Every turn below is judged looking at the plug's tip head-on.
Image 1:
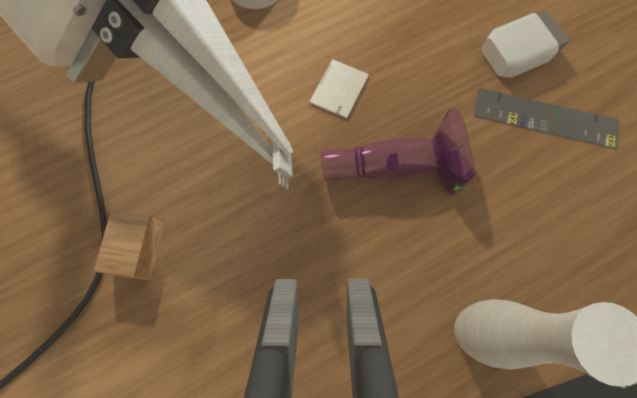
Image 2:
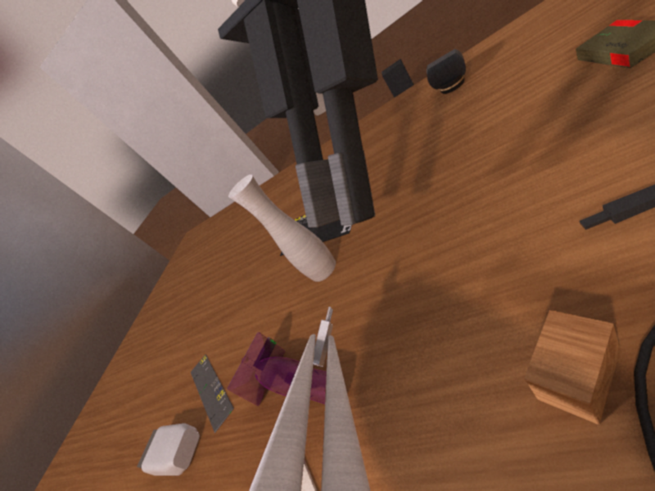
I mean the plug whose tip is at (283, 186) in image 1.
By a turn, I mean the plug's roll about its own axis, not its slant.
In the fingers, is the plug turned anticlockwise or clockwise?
clockwise
